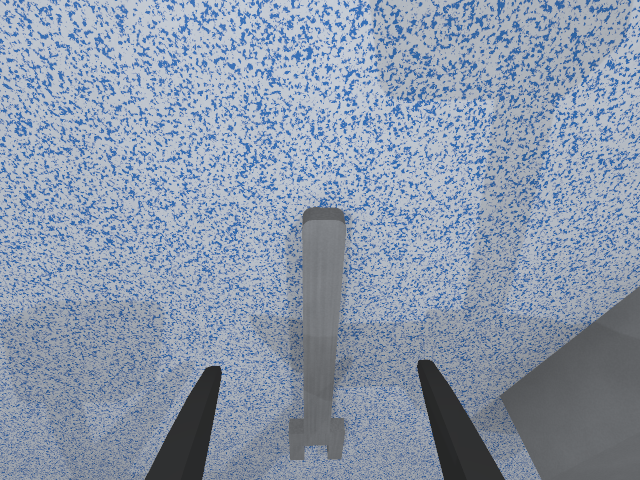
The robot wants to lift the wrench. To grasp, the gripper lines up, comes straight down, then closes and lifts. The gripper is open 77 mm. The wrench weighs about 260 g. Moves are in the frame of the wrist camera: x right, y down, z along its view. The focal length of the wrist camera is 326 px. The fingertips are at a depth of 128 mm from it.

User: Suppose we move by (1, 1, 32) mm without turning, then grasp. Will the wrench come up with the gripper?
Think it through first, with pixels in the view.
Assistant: Open fingertips: (242, 345) and (399, 341)
Their height above the table: 7 mm
Way in: clear.
The fingers overlap it by 3 mm from their tips.
Width at the pads: 15 mm
Once gripped, the pads press on it head-on.
Weight: about 260 g
Center of mass: (318, 379), 33 mm horizontally from the middle of where it's gripped
The pads can hold that.
Answer: Yes

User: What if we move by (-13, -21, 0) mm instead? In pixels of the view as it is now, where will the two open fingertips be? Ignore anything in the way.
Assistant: (187, 315) and (384, 309)

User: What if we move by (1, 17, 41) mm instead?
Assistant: (246, 371) and (395, 366)

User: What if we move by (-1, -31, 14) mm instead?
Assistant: (229, 284) and (406, 279)
